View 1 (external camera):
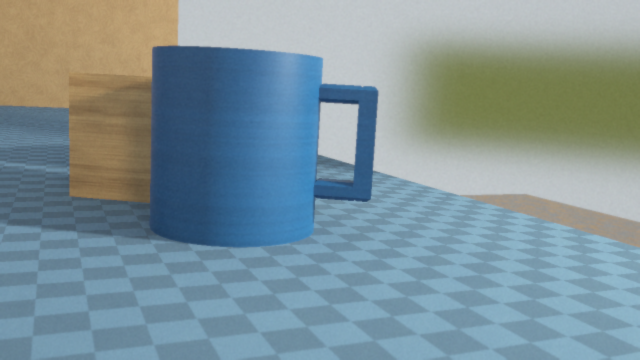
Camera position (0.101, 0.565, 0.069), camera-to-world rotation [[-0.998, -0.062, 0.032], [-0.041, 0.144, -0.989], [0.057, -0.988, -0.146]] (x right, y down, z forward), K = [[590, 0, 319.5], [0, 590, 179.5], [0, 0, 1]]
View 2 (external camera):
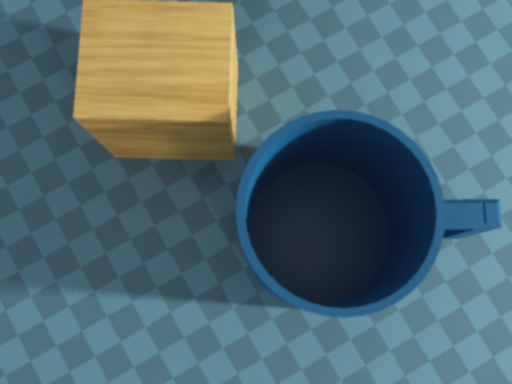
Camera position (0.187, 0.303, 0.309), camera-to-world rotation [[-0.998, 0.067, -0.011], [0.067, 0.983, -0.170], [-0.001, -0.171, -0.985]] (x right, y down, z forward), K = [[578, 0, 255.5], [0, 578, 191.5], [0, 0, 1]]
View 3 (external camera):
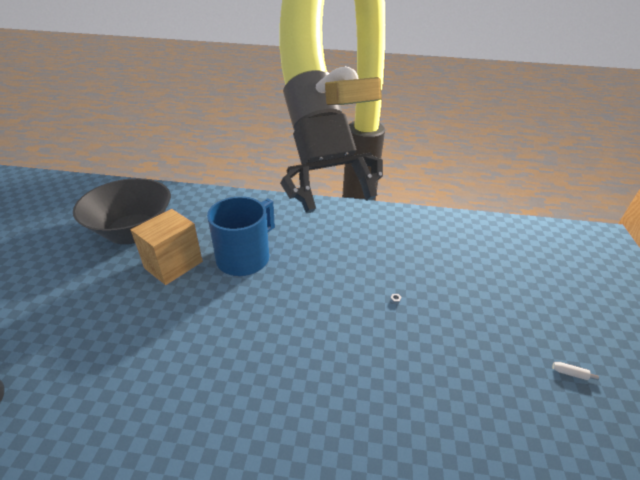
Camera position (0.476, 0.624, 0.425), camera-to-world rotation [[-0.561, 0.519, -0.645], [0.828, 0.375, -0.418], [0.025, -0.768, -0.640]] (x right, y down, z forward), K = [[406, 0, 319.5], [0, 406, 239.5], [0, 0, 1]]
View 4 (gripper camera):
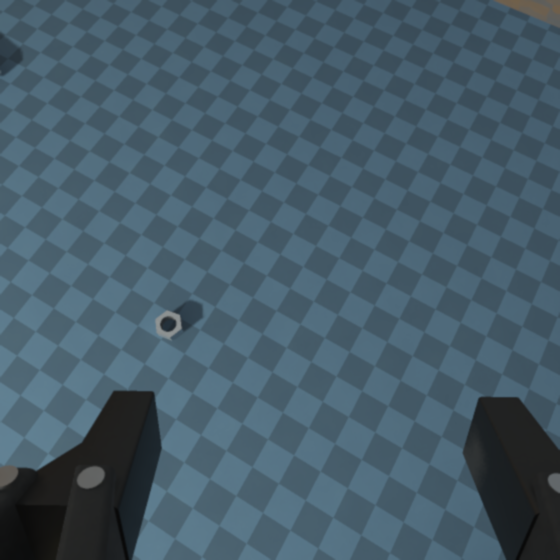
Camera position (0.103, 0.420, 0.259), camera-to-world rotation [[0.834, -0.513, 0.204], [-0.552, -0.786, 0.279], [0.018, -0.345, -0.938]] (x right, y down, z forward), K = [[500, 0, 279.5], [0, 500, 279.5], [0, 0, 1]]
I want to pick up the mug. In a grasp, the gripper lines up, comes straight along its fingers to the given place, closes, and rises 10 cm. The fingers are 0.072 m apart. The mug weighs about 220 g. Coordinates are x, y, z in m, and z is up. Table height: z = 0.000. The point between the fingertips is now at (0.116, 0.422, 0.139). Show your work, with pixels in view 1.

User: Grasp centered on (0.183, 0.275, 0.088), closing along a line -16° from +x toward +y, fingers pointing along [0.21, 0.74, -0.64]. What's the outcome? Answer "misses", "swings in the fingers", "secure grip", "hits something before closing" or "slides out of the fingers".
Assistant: Open fingertips: (115, 43) and (245, 47)
Their height above the table: 0.088 m
Way in: clear.
The fingers overlap it by 0.007 m from their tips.
Width at the pads: 0.003 m
Once gripped, the pads press on it head-on.
Weight: about 220 g
Center of mass: (247, 156)
The pads can hold that.
Answer: secure grip
